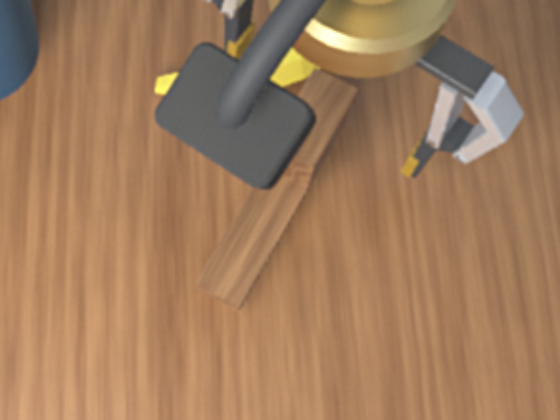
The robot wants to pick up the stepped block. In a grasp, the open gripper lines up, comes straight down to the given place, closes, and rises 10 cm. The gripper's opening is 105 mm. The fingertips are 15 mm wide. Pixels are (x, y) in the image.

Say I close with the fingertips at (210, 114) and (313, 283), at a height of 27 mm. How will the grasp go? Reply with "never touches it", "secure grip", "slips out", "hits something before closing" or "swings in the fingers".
never touches it
